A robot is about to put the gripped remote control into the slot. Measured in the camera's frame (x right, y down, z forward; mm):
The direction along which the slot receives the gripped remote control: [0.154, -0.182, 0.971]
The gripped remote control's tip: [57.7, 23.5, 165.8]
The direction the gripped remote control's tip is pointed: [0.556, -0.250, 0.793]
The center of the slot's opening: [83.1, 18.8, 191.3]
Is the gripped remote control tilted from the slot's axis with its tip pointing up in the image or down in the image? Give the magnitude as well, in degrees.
Up, 5.8°

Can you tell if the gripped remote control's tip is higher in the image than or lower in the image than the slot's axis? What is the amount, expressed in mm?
0 mm

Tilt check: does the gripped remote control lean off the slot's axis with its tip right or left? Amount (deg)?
Right, 25.0°

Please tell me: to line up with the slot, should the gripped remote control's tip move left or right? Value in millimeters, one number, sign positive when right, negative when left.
21
